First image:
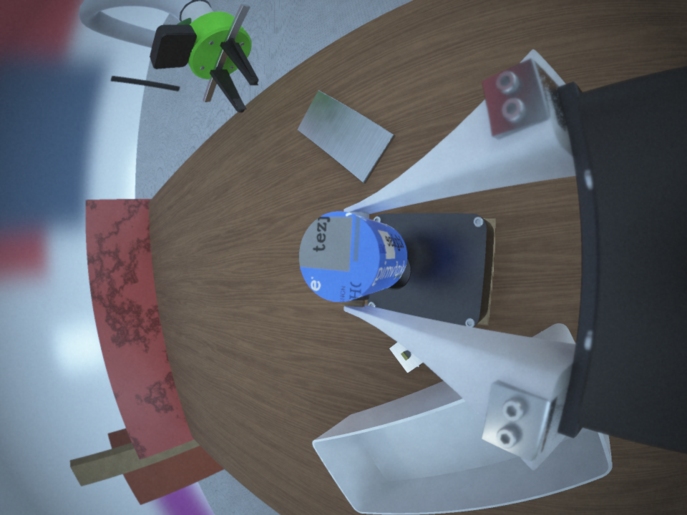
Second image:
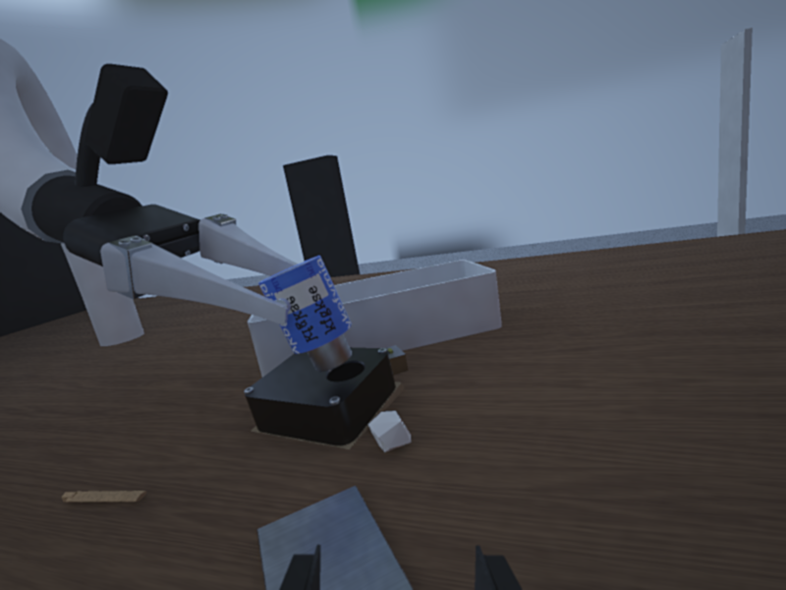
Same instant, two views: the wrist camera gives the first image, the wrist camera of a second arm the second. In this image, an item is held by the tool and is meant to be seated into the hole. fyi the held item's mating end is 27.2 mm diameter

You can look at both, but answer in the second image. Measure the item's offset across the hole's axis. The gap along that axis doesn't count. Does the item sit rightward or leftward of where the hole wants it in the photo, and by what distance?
Leftward, 5.8 mm
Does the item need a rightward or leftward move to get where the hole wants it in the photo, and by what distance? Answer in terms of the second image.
Rightward, 5.8 mm
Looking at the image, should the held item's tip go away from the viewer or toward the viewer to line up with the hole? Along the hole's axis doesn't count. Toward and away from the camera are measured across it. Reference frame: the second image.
away
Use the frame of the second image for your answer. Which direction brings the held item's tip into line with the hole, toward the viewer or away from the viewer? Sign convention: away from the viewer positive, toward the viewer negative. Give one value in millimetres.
7.9
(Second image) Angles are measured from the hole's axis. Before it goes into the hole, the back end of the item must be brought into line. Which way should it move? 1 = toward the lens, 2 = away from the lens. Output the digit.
1
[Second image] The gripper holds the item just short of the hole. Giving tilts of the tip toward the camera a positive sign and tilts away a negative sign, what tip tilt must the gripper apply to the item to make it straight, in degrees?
-8°
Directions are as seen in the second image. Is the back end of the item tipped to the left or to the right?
left
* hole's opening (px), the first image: (393,269)
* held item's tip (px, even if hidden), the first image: (383,256)
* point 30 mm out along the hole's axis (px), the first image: (370,271)
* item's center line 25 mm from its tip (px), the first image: (370,256)
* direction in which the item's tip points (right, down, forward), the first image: [0.44, -0.01, 0.90]
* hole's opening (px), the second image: (345,370)
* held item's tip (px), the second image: (334,361)
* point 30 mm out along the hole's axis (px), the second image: (335,333)
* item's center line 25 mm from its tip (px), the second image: (318,329)
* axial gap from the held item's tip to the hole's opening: 12.8 mm
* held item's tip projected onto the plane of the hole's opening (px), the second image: (339,378)
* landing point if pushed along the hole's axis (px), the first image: (392,256)
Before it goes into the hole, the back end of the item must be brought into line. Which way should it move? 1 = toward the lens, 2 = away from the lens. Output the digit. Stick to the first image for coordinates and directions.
2
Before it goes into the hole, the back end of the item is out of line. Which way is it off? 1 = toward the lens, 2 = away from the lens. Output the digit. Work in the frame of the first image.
1
